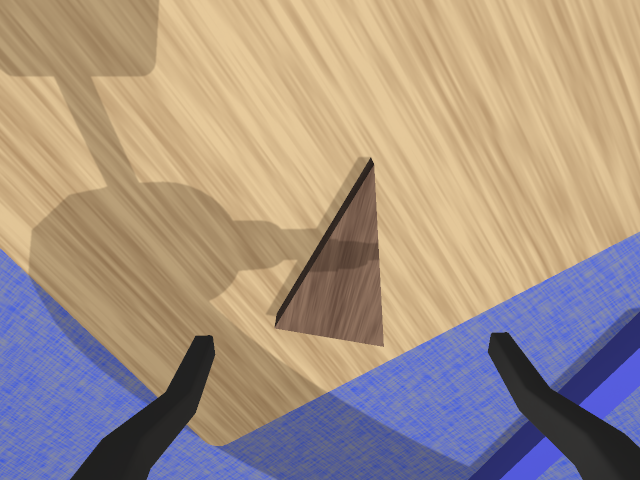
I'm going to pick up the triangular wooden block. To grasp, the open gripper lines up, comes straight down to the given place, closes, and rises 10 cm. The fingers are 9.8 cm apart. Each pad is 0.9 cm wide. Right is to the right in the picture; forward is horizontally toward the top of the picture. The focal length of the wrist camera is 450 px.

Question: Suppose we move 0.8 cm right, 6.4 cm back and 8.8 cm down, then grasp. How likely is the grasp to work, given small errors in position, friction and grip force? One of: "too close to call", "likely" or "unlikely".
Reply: too close to call

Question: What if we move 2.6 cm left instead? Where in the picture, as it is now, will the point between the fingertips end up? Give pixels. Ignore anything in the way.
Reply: [278, 344]

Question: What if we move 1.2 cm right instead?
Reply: [385, 344]

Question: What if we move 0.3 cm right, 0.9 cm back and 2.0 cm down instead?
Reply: [354, 332]

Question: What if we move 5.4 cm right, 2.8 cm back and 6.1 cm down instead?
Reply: [448, 315]

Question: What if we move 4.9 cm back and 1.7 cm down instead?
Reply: [345, 412]

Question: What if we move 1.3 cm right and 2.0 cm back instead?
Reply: [383, 387]

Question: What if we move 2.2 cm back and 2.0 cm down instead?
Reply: [346, 358]

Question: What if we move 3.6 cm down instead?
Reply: [346, 292]
